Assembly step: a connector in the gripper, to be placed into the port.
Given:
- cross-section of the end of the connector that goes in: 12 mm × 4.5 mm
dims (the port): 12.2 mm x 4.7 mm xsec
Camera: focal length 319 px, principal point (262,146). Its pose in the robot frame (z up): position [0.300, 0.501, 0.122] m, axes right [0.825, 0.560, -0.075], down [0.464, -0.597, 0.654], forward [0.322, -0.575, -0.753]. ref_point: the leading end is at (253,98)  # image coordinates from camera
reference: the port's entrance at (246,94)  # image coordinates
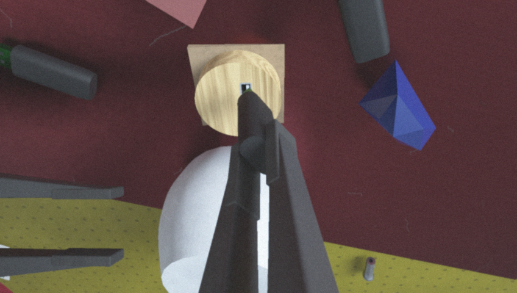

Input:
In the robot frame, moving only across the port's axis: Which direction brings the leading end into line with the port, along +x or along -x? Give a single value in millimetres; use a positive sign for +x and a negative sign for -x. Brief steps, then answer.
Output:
Move right ≈ -3.9 mm, along [0.87, 0.50, -0.07]
Move to the far side ≈ 5.4 mm, along [0.50, -0.87, 0.01]
x: -3.9 × 0.87 + 5.4 × 0.5 = -0.7 mm
So: -0.7

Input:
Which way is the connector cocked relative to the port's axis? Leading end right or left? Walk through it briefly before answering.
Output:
Leading end at (253,98)
50 mm back along its center line: (260,151)
If it were straight, that would be at (251,172)
The difference has a component of 8.2 px right
At about 2.77 px/mm, that's 8.2 / 2.77 = 3.0 mm
Its tail end leans asin(3.0 / 50) = 3° that way, so its leading end points left
So: left

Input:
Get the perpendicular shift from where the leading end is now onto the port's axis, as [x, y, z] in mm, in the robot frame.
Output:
[-0.7, -6.6, 0.3]

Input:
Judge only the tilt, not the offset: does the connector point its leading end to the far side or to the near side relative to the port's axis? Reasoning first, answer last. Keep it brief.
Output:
If it were straight, the connector would be seen about 32° from end-on
It's seen about 22° from end-on
Its tail end leans 32 - 22 = 10° to the near side, so its leading end points to the far side
So: far side

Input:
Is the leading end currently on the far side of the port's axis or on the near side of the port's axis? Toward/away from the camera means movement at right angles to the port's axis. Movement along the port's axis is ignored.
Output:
near side

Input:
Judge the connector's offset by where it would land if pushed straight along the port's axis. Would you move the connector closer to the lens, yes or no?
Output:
No

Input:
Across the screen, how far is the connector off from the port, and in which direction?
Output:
3.9 mm to the right

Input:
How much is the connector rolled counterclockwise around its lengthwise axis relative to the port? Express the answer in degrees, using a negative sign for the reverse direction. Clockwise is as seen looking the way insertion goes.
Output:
+37

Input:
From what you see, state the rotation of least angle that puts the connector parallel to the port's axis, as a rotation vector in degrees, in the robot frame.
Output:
[11, 3, -1]
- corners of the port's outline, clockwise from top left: (241,84), (250,83), (251,103), (242,104)
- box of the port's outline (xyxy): [241, 83, 251, 104]
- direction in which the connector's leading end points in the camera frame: [-0.07, -0.50, 0.86]
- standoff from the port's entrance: 12.4 mm
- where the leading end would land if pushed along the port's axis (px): (254,85)
